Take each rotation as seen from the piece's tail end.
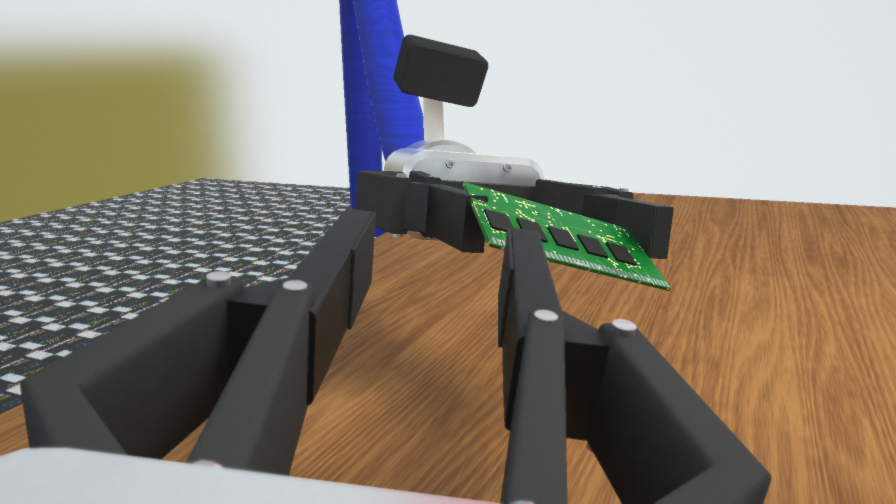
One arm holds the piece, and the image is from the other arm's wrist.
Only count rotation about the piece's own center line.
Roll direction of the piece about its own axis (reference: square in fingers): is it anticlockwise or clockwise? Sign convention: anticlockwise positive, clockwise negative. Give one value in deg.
13
